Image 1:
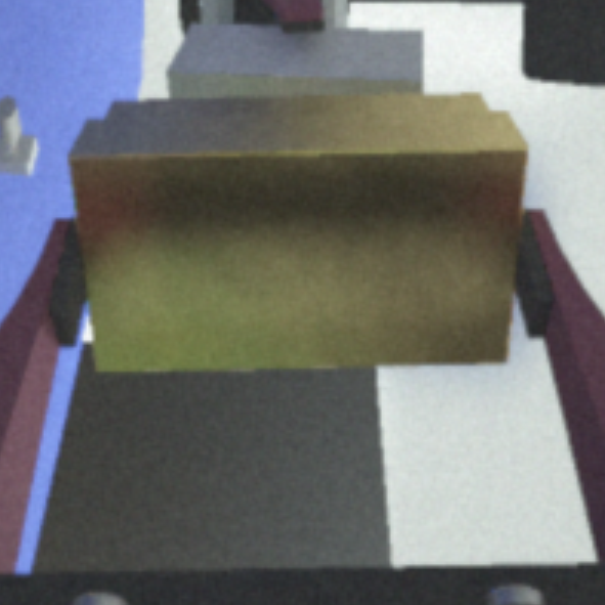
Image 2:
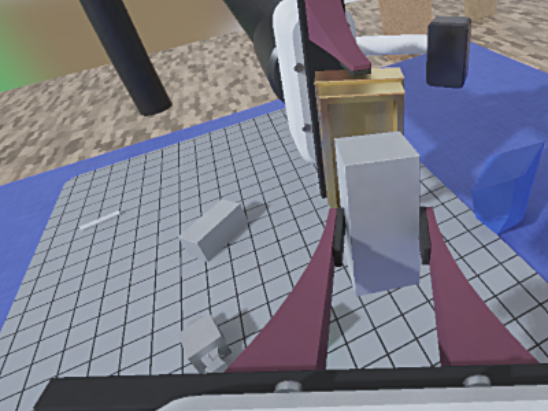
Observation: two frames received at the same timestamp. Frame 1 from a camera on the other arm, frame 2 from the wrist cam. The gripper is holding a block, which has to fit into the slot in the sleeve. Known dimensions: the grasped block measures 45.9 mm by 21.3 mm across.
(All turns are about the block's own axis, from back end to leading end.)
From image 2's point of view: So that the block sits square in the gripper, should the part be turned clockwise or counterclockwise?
clockwise

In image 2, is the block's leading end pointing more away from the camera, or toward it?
away
